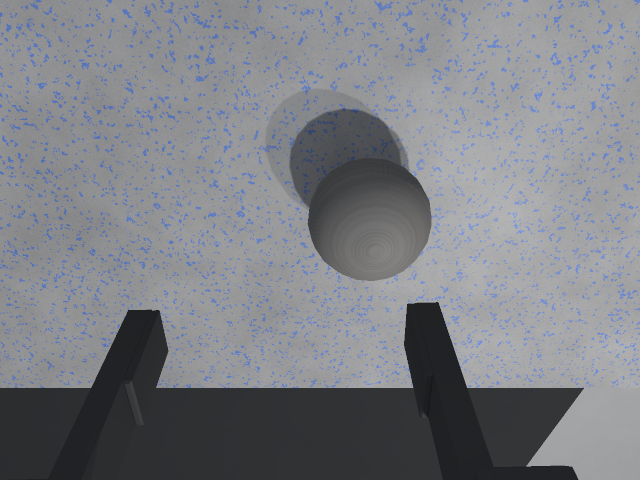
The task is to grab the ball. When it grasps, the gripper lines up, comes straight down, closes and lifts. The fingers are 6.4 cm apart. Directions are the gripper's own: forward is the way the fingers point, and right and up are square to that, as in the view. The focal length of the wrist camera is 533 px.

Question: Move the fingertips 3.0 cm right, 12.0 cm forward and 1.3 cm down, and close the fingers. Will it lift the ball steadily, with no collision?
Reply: No.

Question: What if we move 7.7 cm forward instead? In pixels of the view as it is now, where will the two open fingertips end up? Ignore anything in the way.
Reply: [211, 200] and [375, 196]

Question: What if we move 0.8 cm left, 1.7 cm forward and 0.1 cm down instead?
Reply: [152, 294] and [369, 288]
